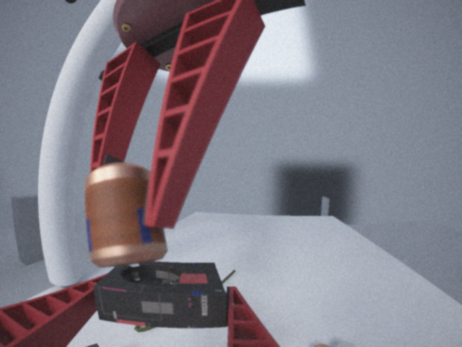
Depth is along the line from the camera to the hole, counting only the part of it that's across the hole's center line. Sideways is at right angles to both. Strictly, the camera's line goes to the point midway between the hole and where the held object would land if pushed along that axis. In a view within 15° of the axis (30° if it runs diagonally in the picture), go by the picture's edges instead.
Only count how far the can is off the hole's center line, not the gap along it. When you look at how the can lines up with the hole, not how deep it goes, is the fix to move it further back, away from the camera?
Yes
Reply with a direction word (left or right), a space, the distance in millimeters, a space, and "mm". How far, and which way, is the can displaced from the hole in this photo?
left 7.4 mm
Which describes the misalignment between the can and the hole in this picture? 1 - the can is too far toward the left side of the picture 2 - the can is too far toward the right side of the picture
1
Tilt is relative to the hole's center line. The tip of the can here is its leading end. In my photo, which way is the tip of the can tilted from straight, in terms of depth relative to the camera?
Toward the camera
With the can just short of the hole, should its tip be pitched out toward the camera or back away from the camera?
Back away from the camera
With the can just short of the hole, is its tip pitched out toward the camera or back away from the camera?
Out toward the camera
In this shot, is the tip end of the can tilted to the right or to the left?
It's tilted to the right.
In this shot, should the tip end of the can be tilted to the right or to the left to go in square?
It should be tilted to the left.
